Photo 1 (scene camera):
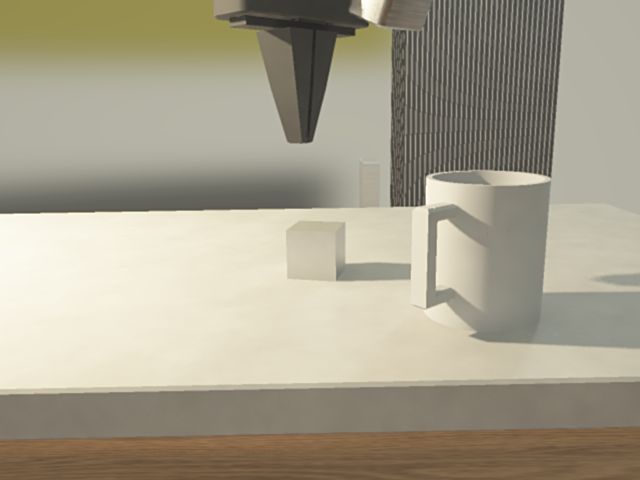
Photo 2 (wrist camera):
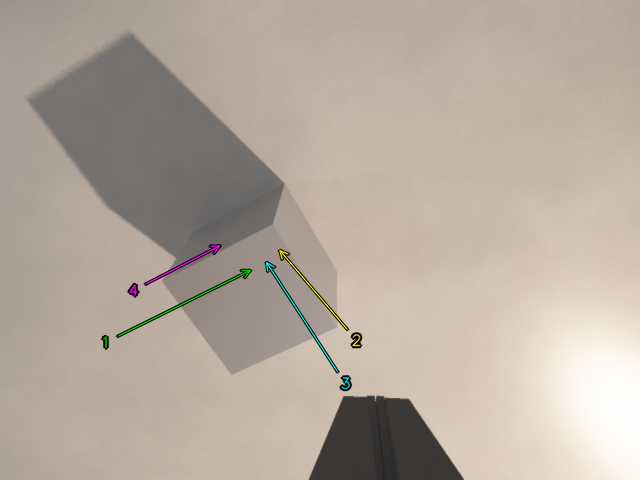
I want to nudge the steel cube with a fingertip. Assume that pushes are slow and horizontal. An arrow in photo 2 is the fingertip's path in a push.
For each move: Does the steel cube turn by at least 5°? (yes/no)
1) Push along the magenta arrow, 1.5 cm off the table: yes
